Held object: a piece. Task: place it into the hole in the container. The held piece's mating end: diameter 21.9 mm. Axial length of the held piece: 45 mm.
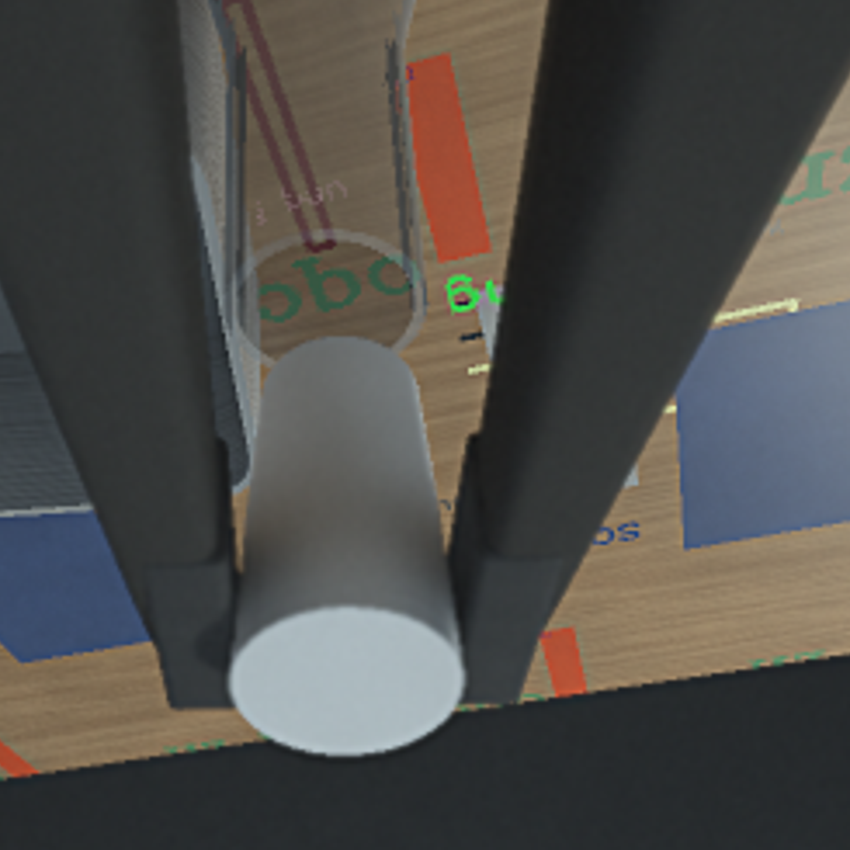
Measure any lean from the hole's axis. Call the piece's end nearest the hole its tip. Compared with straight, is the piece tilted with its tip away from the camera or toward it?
It's tilted with its tip away from the camera.

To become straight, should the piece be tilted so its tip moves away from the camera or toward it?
It should be tilted so its tip moves toward the camera.

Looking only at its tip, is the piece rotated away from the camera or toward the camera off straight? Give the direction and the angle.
Away from the camera, 11.5°

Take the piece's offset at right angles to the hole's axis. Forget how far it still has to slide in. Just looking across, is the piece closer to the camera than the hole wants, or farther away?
farther away

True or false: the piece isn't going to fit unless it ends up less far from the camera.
True

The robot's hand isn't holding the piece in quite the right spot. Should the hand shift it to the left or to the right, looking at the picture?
It should shift it to the left.

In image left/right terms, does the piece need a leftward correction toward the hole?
Yes
